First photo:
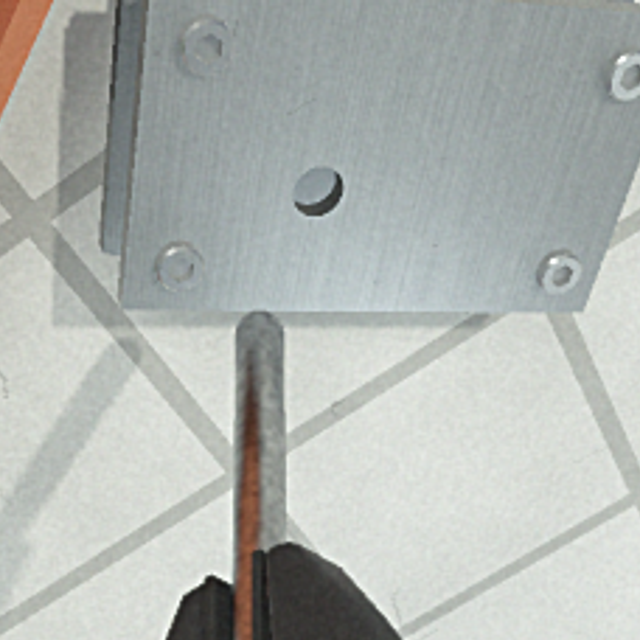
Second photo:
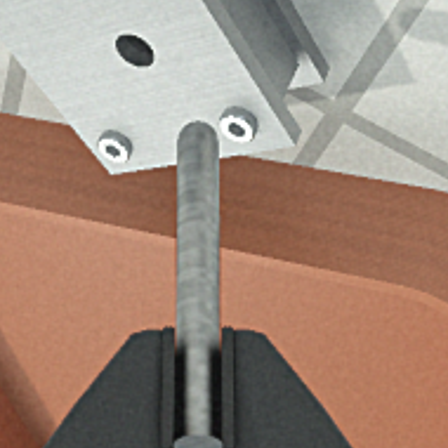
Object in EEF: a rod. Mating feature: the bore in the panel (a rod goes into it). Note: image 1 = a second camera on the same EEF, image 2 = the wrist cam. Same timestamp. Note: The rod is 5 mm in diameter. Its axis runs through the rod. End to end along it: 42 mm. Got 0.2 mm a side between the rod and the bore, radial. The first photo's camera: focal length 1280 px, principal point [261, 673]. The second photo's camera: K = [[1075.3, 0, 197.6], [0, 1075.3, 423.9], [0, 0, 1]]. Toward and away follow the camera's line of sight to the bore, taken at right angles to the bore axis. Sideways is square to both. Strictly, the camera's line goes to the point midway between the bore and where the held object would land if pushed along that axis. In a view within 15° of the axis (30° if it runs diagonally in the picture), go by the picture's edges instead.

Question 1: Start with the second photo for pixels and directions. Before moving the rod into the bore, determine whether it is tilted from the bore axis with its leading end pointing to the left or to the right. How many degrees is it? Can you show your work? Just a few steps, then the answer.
Leading end at [198, 126]
30 mm back along its center line: [198, 341]
If it were straight, that would be at [98, 326]
The difference has a component of 92.9 px to the right
At about 9.17 px/mm, that's 92.9 / 9.17 = 10.1 mm
Its back end leans asin(10.1 / 30) = 20° that way, so its leading end points to the left
Answer: 20° left
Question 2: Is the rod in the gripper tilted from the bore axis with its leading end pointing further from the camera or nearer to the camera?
further
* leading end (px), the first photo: [259, 316]
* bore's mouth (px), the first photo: [318, 191]
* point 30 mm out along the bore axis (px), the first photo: [415, 357]
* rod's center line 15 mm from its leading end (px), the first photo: [259, 438]
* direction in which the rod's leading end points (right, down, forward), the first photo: [0.00, -0.90, 0.44]
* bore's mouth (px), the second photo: [134, 50]
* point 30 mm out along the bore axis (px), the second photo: [32, 236]
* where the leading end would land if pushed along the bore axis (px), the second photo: [221, 79]
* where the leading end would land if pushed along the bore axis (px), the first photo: [240, 275]
